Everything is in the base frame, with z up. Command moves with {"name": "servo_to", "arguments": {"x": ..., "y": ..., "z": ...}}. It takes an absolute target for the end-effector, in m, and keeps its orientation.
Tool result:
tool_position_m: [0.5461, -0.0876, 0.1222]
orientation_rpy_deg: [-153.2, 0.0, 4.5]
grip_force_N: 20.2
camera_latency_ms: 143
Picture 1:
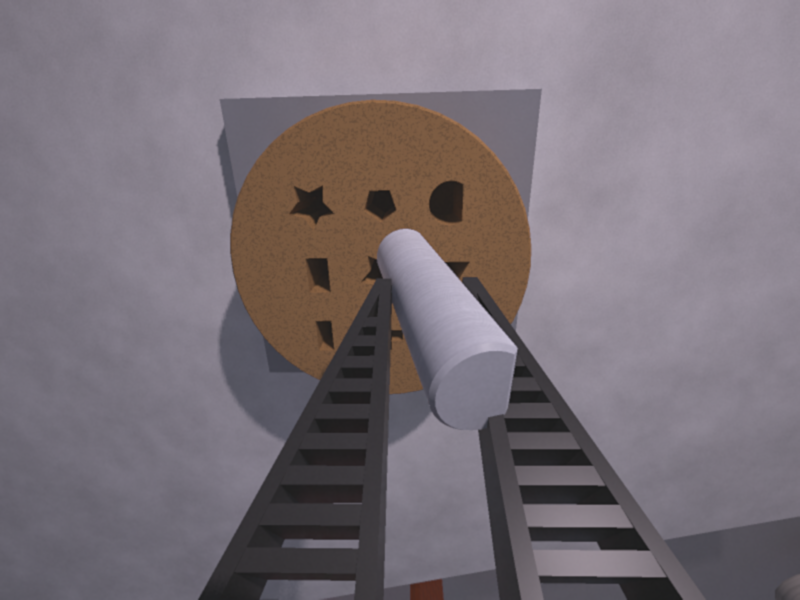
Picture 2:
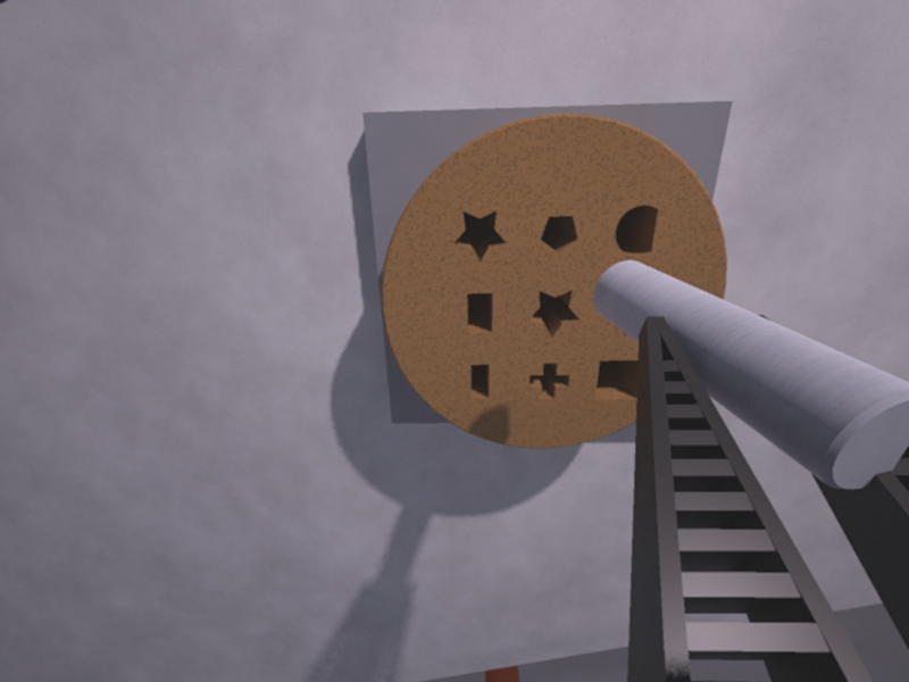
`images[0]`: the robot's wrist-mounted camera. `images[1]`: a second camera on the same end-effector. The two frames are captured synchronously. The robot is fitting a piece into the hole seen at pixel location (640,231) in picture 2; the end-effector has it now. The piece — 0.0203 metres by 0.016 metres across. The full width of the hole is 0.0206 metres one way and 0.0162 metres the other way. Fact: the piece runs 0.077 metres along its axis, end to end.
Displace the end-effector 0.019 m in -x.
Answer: {"name": "servo_to", "arguments": {"x": 0.5271, "y": -0.0876, "z": 0.1222}}
